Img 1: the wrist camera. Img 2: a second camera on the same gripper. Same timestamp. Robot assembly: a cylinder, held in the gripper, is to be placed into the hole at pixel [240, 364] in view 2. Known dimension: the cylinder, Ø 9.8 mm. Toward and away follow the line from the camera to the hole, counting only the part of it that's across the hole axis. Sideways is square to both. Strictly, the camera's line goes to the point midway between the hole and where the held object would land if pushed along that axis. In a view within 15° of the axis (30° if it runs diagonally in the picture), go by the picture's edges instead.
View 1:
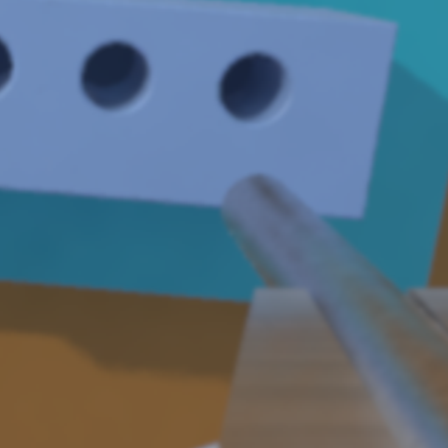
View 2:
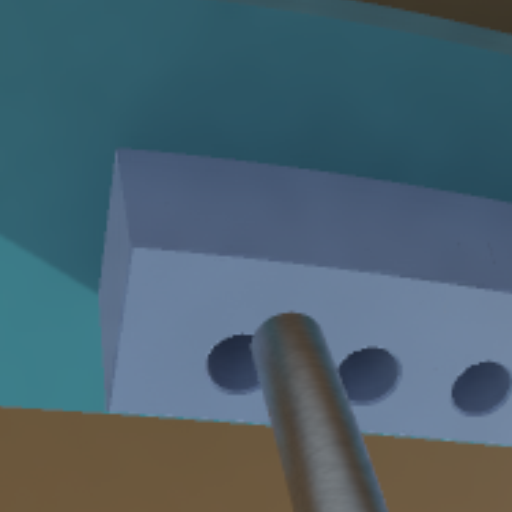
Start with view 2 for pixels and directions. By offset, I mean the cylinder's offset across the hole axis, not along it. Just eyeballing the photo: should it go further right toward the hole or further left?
It should go further left.
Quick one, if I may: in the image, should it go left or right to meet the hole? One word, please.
left
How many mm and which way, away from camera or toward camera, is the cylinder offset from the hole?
12.6 mm toward the camera.
